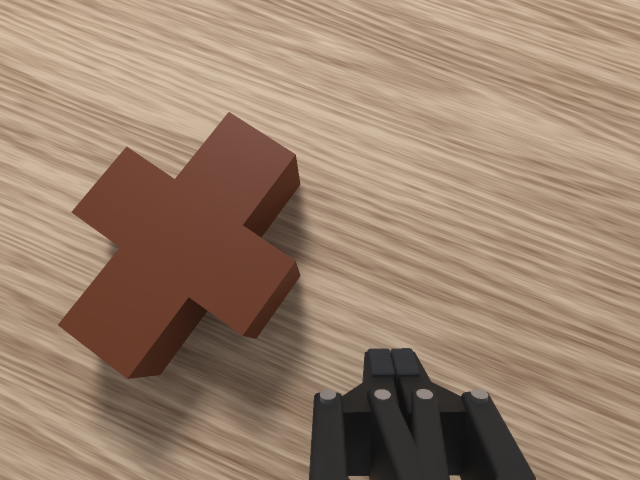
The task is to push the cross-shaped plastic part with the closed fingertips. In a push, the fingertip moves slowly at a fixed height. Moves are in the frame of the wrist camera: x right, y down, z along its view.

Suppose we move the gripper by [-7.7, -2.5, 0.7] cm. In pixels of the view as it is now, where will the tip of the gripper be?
[169, 303]

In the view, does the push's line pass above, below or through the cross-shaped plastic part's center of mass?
Below it

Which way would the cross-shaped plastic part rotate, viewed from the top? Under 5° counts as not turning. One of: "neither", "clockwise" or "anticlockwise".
clockwise
